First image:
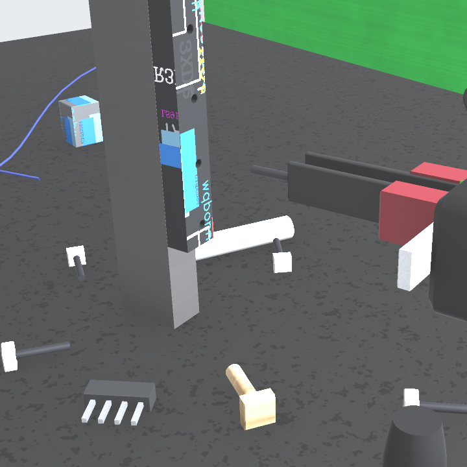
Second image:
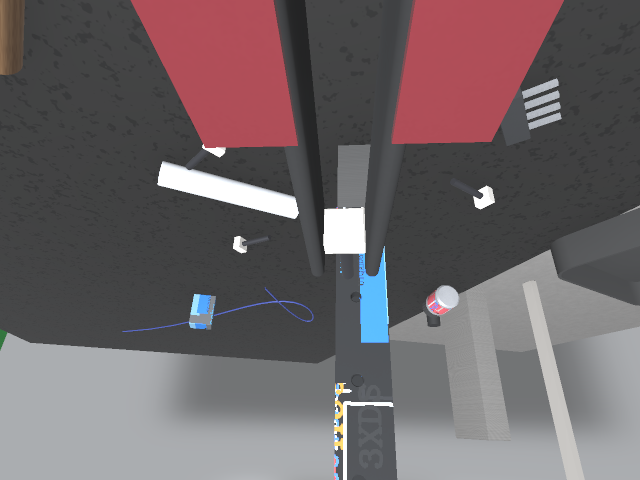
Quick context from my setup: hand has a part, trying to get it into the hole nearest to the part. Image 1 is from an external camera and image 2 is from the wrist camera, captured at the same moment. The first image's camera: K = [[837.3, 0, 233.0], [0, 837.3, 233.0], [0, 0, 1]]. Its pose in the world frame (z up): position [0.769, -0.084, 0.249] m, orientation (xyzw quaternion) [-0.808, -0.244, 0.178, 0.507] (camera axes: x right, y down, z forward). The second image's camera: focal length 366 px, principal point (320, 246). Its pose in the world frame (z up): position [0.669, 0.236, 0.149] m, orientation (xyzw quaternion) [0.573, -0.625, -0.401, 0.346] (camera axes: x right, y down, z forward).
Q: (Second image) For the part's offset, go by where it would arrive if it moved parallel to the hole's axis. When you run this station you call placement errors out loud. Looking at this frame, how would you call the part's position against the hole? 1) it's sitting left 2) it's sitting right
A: 1

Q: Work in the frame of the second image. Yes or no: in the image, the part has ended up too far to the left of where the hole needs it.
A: Yes

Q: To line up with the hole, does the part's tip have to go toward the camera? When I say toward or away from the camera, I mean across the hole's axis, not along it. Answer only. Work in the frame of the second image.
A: no

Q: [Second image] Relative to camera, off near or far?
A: Near

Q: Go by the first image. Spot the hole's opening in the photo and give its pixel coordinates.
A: (198, 163)

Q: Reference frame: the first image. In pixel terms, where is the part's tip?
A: (253, 169)

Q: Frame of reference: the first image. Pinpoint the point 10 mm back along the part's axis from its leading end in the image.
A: (269, 172)

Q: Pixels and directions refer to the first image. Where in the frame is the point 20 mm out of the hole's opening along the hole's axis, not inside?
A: (229, 171)

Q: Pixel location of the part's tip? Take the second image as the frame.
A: (347, 273)

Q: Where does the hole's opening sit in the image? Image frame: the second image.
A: (356, 296)

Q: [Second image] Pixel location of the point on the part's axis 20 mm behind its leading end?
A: (346, 249)

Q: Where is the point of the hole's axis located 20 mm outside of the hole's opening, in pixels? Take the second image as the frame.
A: (356, 280)

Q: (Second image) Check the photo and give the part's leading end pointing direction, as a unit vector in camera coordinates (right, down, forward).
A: [0.09, 0.44, 0.89]

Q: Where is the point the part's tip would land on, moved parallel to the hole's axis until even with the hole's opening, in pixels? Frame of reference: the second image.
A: (348, 301)

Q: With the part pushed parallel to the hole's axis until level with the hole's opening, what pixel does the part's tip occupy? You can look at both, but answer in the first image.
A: (202, 158)
